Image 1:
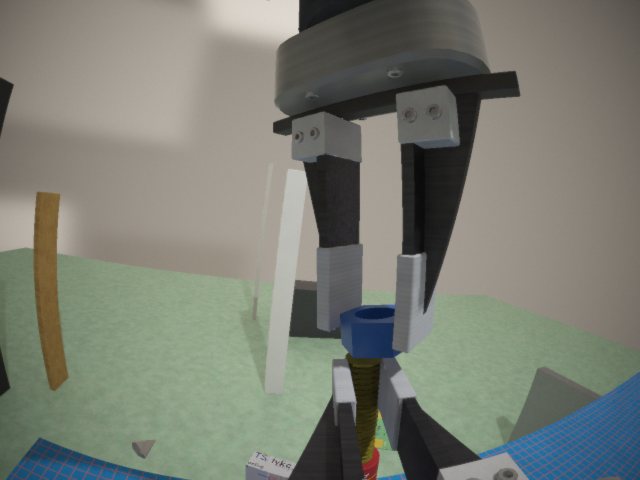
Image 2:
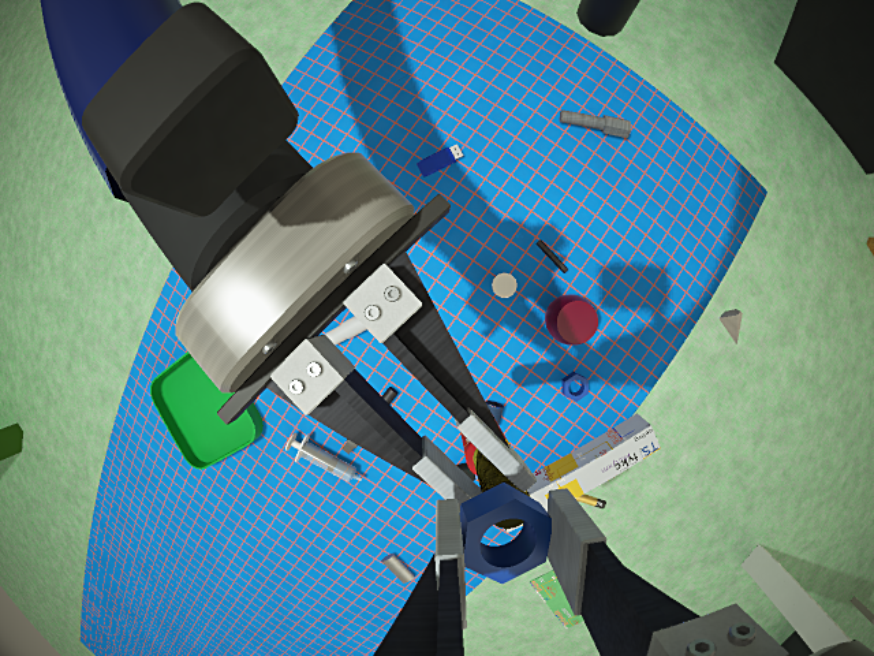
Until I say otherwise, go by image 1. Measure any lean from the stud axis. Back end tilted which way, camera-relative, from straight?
Away from the camera.
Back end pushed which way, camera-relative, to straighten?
Toward the camera.
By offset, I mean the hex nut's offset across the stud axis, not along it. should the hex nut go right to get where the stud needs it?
no
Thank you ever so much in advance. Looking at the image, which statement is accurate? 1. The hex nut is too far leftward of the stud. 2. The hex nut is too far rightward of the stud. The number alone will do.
2
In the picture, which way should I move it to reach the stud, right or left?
left
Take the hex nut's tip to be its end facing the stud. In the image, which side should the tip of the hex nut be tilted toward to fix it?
Left
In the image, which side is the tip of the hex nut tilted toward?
Right
